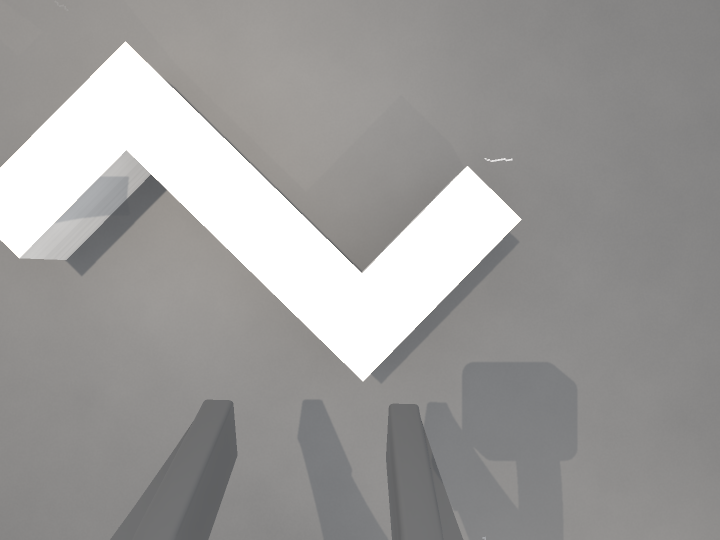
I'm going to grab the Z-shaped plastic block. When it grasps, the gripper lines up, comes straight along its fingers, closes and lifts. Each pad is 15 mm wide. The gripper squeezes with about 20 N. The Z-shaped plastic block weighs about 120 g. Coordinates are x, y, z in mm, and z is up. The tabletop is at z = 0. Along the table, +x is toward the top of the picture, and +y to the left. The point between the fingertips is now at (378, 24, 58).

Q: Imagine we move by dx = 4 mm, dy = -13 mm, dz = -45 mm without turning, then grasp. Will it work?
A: No.

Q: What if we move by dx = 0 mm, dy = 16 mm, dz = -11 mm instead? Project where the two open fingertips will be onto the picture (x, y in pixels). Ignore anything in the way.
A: (188, 415) and (326, 418)

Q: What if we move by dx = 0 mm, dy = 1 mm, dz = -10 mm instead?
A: (240, 415) and (379, 418)

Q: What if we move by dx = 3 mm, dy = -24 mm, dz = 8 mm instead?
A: (328, 427) and (489, 430)

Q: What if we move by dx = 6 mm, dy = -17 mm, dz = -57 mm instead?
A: (322, 361) and (422, 363)
